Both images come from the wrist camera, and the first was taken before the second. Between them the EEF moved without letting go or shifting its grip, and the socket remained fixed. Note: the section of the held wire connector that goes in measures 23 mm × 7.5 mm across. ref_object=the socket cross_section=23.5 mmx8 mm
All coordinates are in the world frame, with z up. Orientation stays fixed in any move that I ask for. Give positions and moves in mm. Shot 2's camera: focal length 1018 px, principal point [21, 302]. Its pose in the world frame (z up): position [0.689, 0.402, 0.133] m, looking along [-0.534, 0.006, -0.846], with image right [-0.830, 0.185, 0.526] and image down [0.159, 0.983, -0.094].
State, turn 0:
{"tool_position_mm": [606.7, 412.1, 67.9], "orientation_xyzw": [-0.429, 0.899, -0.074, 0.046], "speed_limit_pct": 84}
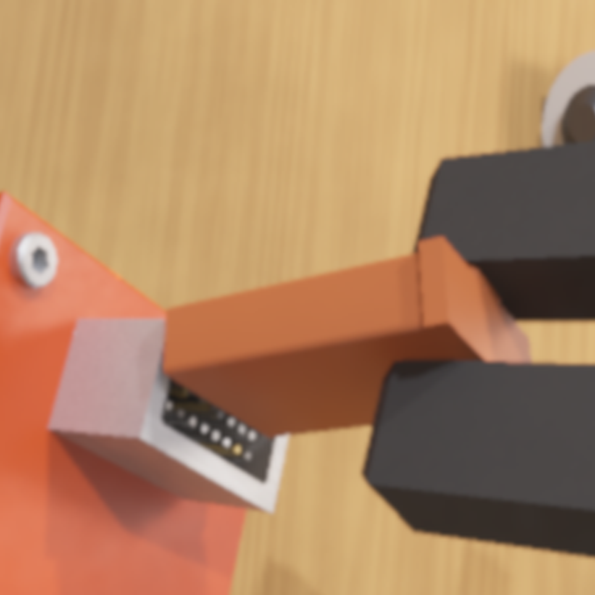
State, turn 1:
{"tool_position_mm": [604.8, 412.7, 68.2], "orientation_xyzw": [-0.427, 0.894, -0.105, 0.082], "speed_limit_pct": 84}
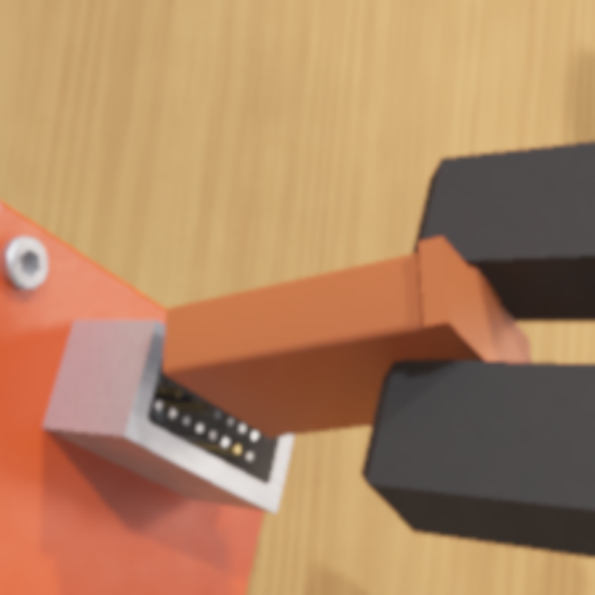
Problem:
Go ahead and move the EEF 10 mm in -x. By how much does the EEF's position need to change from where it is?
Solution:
[-10.0, 0.0, 0.0]
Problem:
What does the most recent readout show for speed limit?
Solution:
84%
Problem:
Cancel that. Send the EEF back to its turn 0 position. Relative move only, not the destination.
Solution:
[1.9, -0.6, -0.3]
